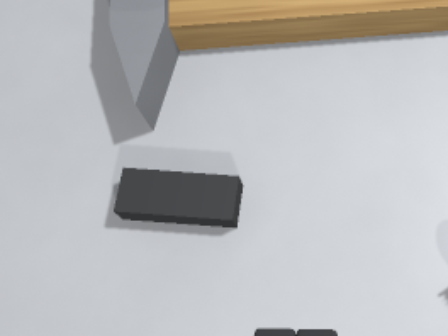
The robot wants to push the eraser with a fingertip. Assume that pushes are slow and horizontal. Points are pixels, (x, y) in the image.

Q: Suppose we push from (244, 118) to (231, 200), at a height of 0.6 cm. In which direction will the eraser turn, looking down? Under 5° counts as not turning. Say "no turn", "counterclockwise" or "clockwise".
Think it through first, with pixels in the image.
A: In the image, it goes mostly down.
The center of mass is at (180, 197).
The push's line passes right of the center of mass.
Pushing down, right of the center of mass, turns it clockwise.
Answer: clockwise
